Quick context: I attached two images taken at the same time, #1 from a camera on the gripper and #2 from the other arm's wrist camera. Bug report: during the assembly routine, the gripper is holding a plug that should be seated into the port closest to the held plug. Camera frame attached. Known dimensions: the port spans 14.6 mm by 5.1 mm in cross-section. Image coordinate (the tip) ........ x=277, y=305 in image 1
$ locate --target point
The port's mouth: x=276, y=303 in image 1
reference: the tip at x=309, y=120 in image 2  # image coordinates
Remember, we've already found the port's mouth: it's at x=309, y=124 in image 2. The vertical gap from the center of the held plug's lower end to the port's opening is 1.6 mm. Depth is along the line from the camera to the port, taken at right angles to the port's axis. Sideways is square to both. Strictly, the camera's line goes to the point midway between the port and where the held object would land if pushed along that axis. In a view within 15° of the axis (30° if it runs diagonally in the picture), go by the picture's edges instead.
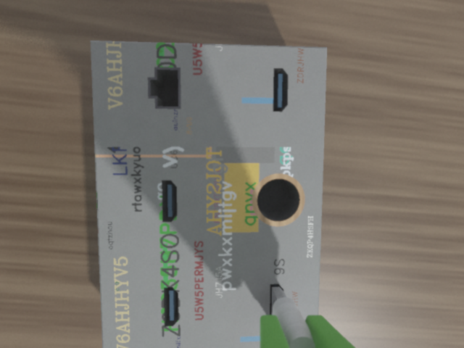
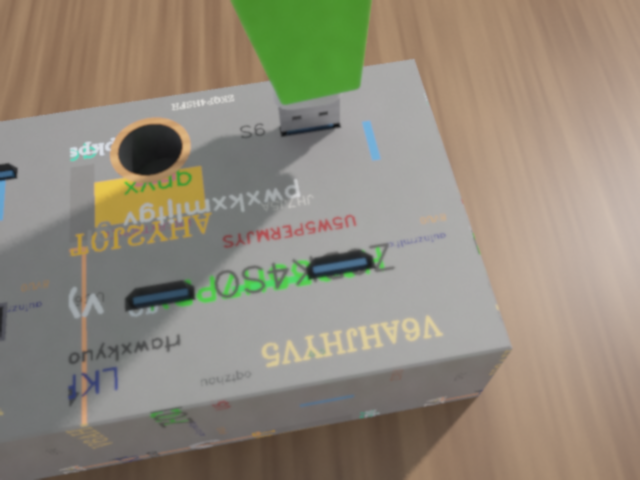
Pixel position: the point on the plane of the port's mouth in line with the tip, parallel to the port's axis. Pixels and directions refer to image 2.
x=309, y=124

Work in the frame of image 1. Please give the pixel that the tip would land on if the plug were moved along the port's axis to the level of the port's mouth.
x=276, y=303

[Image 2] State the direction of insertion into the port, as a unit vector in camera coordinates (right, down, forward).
[0.02, 0.48, 0.88]

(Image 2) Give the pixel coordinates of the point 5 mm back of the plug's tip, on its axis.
x=308, y=106

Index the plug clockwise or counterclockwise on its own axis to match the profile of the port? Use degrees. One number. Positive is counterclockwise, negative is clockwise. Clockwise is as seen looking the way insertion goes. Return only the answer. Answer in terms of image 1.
0

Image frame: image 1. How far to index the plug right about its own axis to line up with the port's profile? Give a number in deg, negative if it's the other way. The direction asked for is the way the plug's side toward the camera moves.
0

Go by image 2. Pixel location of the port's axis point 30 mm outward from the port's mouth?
x=303, y=27
